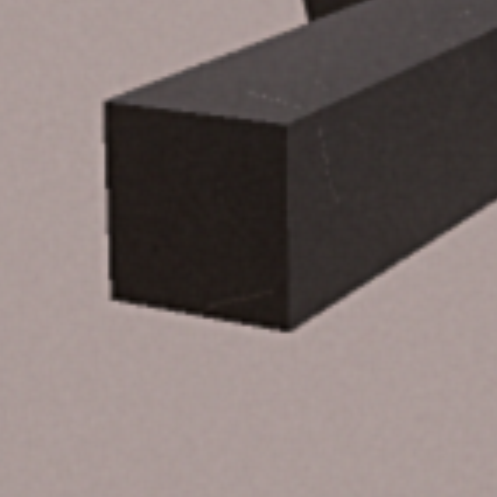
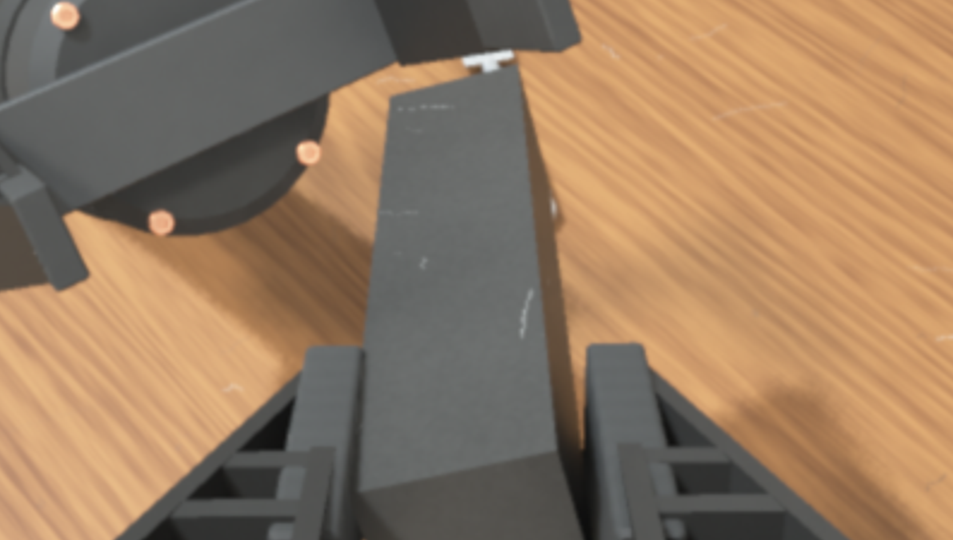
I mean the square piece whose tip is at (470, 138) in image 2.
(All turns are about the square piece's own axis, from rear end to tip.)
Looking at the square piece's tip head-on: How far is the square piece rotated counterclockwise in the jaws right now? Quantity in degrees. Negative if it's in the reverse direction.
-14.1
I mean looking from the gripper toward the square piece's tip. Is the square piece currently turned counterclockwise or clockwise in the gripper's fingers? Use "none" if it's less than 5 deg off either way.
Counterclockwise
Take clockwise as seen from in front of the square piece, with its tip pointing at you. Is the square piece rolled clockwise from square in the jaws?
Yes
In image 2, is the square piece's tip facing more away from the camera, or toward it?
Away
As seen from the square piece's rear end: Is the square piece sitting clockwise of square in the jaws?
No
